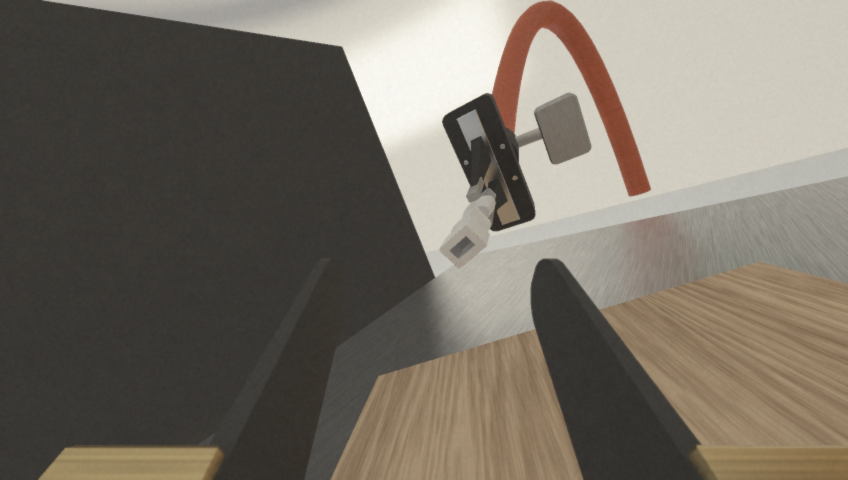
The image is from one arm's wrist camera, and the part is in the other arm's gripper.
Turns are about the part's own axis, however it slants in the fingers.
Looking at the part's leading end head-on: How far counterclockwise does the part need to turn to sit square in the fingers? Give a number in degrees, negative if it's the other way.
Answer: -23
